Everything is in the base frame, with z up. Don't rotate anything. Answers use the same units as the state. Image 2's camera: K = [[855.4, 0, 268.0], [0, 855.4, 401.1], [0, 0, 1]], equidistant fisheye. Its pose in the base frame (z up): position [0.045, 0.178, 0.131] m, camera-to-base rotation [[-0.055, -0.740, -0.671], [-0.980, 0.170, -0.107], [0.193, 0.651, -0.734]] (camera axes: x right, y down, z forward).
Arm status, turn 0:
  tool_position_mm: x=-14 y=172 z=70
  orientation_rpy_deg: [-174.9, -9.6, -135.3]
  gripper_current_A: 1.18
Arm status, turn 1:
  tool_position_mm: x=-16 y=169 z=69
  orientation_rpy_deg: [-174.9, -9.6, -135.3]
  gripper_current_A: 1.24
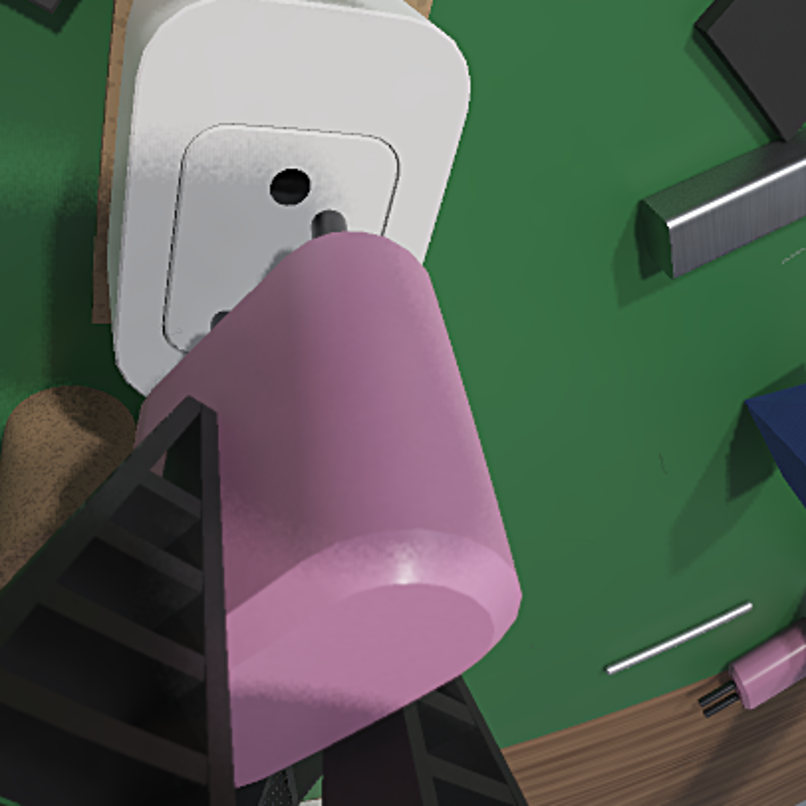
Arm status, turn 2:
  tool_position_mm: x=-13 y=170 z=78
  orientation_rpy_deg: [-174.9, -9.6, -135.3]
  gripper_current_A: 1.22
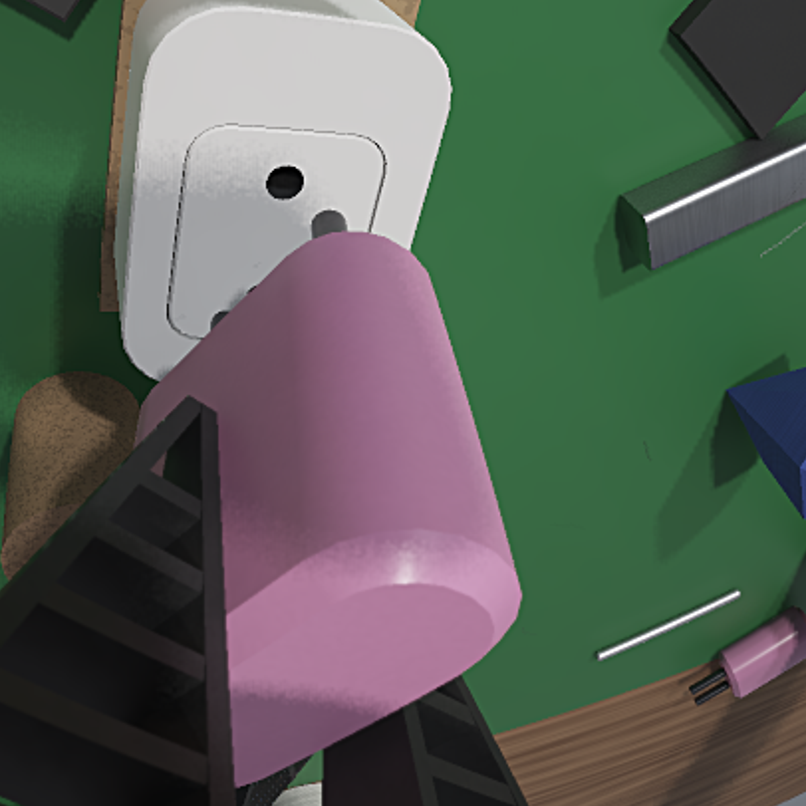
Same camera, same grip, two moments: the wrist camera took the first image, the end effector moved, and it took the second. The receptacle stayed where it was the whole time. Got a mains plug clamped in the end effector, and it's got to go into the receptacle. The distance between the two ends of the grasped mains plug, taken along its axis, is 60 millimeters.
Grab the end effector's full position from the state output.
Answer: x=-13 y=170 z=78
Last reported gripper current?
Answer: 1.22 A
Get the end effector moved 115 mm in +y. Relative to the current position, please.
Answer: x=0 y=115 z=0
